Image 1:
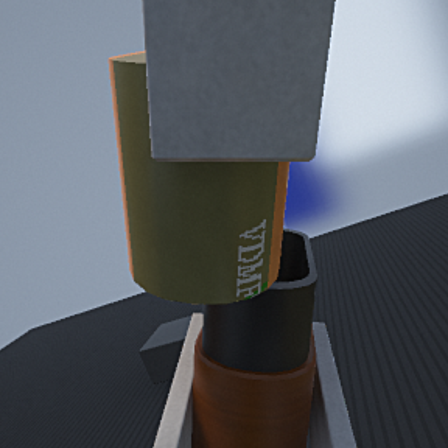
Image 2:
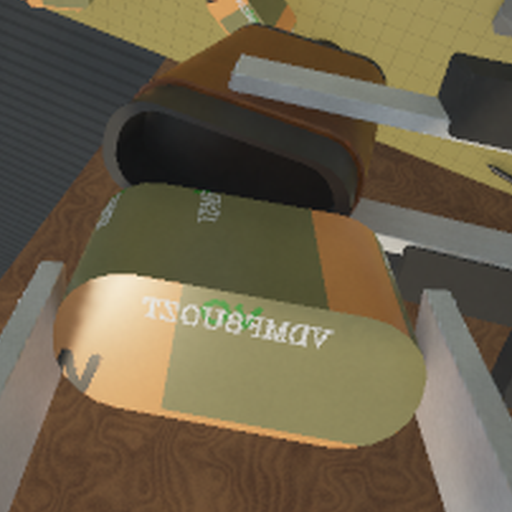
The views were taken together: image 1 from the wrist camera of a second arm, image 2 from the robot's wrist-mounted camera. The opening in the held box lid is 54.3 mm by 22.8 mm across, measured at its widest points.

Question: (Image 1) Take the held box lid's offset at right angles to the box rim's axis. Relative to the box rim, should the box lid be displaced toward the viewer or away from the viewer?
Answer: Away from the viewer
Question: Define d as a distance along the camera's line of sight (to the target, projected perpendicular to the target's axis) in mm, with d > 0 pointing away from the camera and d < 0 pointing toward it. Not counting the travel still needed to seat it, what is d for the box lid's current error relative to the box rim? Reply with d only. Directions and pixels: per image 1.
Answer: -8.1
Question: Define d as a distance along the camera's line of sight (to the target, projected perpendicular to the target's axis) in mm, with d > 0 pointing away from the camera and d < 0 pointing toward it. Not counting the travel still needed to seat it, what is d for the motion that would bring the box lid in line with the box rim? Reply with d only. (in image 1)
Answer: 8.1
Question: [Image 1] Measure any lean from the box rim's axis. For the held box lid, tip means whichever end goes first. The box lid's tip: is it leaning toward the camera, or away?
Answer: away
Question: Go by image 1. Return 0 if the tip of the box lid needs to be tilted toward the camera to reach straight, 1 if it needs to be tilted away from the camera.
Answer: 0
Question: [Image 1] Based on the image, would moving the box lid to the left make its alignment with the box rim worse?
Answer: Yes
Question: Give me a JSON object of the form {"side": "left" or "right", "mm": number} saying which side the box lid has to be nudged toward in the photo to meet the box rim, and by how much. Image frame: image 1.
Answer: {"side": "right", "mm": 11.7}
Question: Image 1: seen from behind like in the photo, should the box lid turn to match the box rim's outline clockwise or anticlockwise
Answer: clockwise
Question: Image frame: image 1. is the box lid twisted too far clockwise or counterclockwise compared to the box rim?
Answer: counterclockwise
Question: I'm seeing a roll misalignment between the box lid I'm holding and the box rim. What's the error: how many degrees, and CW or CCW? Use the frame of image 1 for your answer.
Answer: 6° CCW
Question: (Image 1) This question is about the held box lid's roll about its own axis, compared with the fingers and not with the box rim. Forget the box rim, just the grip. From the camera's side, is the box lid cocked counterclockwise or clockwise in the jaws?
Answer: clockwise
